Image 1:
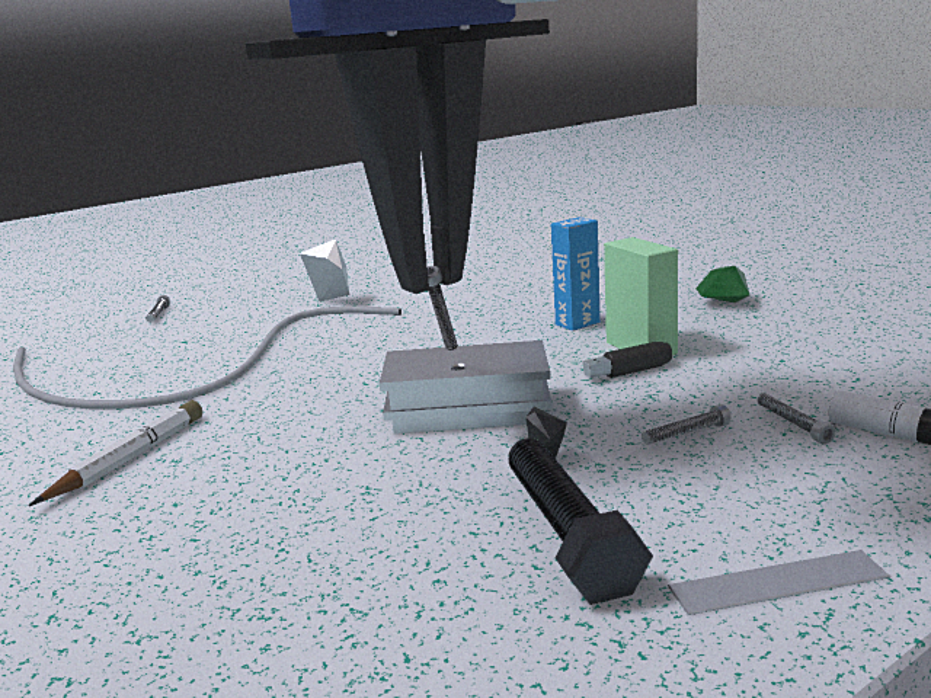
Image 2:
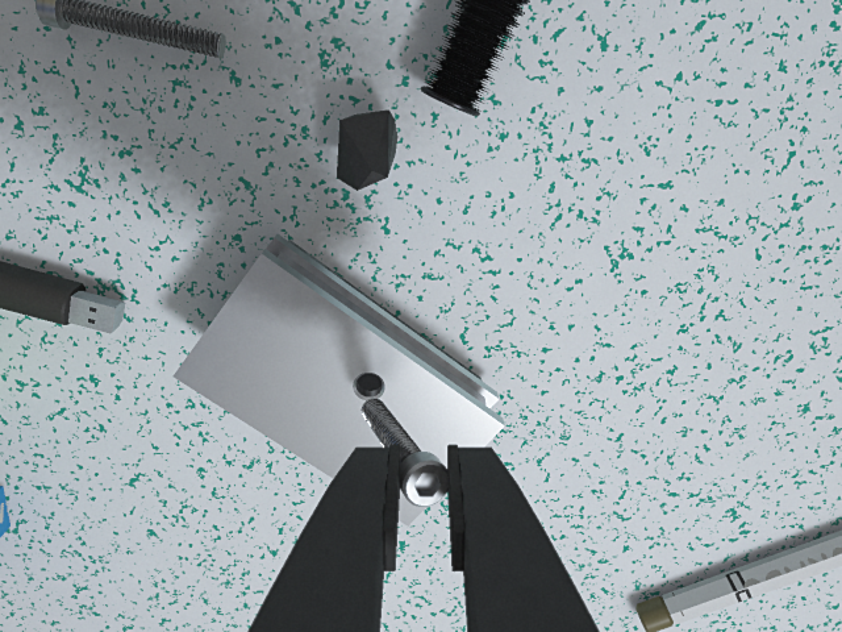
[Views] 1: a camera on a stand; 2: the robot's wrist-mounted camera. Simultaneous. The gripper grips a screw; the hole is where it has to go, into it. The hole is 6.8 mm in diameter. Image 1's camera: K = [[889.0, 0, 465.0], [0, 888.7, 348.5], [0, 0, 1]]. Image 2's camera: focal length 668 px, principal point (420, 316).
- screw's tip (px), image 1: (451, 347)
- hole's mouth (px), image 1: (457, 367)
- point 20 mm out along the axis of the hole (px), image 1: (454, 325)
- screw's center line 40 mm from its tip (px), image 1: (430, 275)
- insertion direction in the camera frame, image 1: [0.08, 0.94, 0.34]
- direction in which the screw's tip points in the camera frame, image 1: [0.22, 0.76, 0.61]
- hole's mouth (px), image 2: (368, 386)
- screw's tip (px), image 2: (372, 408)
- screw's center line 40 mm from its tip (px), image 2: (424, 480)
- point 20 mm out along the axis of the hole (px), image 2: (362, 428)
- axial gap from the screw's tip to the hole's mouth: 9.9 mm
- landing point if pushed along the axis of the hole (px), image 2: (375, 389)
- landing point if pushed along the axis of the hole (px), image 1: (453, 367)
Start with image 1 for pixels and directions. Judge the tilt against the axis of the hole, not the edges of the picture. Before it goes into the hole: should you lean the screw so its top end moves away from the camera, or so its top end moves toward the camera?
away
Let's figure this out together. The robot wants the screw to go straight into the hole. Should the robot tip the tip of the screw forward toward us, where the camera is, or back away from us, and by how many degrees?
Forward toward us, 18 degrees.
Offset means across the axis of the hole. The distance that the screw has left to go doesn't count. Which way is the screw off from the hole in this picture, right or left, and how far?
Left, 1.8 mm
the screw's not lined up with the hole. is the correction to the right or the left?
to the right
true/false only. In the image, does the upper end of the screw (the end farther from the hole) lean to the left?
true
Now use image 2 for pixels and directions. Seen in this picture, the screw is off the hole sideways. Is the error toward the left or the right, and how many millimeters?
Toward the right, 1.8 mm
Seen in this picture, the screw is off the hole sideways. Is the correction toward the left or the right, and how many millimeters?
Toward the left, 1.8 mm
